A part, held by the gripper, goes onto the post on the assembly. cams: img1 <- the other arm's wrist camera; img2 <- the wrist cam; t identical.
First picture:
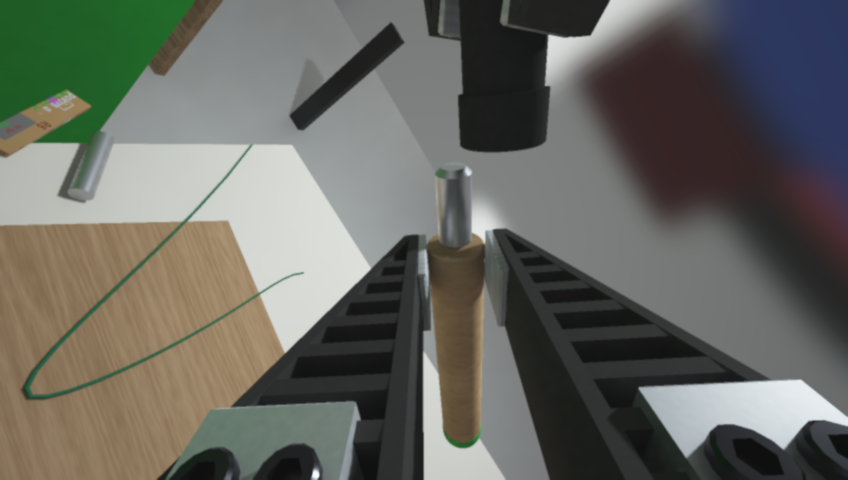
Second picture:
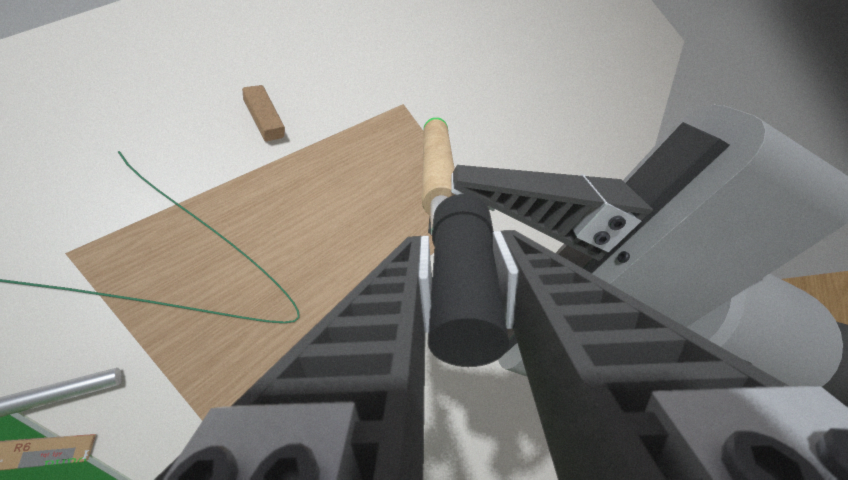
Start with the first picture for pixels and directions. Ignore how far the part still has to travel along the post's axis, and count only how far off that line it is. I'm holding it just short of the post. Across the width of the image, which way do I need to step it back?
To the left.
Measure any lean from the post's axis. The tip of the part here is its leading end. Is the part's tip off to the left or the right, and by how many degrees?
The right, 1.6°
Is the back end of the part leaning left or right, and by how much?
Left, 1.6°
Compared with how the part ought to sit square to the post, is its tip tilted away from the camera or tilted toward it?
Toward it
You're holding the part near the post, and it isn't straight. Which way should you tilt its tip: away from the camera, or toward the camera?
away
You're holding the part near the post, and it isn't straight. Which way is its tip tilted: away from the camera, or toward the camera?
toward
